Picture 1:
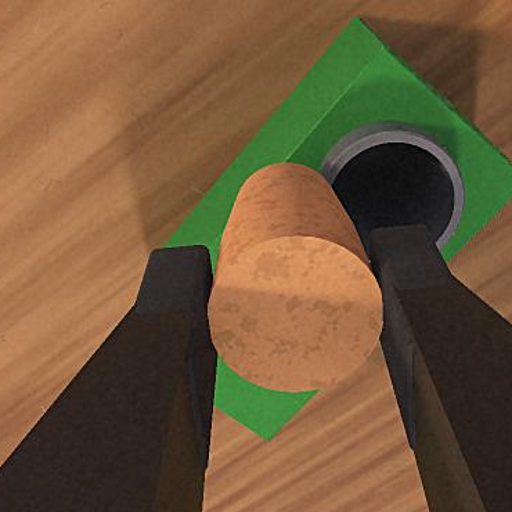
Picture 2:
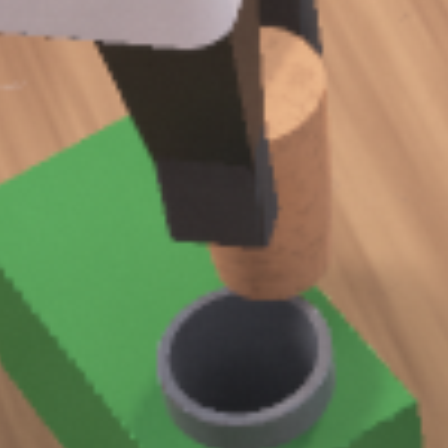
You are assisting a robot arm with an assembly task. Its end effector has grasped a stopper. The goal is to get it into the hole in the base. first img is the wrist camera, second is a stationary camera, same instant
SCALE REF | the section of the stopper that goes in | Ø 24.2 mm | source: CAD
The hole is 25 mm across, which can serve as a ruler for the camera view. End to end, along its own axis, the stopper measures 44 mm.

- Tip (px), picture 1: (286,212)
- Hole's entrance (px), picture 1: (391,204)
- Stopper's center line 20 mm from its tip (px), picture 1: (290,252)
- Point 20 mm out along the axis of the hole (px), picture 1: (409,244)
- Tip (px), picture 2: (273,254)
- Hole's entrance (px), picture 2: (243,351)
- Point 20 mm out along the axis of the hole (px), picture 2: (229,277)
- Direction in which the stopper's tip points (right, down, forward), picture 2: [0.04, 0.66, 0.75]
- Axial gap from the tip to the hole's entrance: 0.1 mm
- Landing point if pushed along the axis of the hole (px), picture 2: (273,254)
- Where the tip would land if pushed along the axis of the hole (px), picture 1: (286,211)
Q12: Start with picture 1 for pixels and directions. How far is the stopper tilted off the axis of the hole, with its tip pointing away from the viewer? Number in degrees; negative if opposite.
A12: 0
